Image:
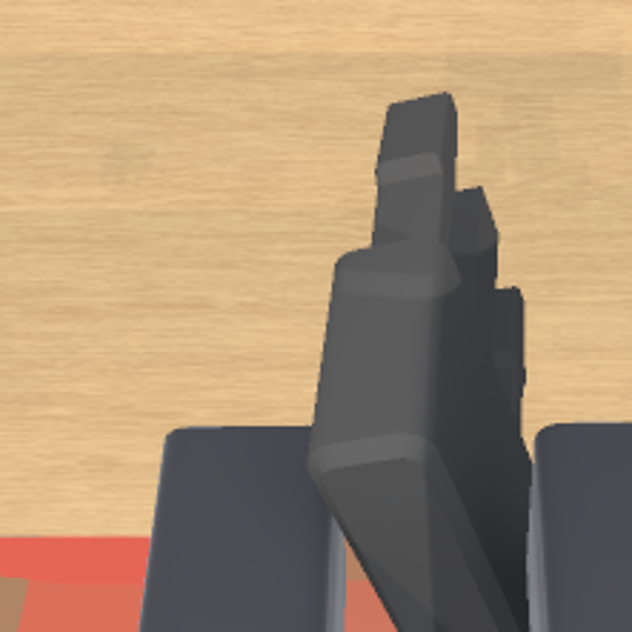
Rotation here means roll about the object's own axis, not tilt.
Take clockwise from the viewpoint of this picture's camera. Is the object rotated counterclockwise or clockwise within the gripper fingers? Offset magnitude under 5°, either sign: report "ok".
Counterclockwise

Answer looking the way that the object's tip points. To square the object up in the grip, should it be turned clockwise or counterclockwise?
Clockwise

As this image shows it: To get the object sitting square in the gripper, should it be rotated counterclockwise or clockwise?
Clockwise
